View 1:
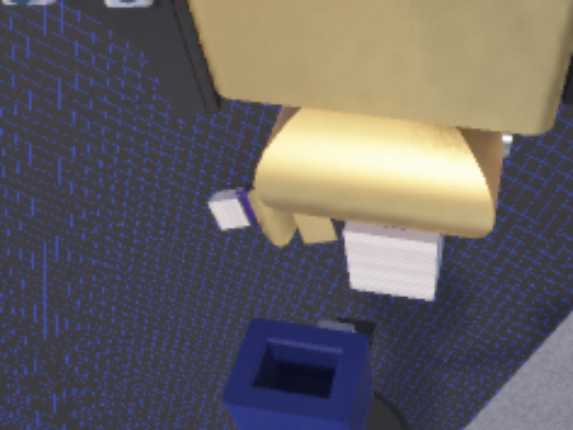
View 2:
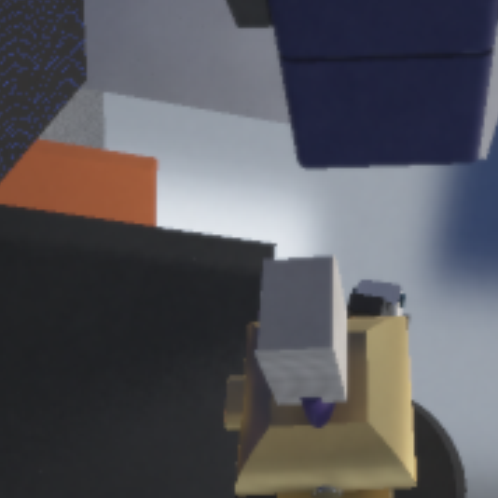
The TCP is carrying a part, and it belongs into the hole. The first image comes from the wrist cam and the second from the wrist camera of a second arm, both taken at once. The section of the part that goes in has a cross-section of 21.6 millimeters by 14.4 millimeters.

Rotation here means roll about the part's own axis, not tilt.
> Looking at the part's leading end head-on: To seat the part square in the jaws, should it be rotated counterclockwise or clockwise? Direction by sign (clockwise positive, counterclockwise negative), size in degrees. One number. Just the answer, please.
12.5
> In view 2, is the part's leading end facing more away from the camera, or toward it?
toward
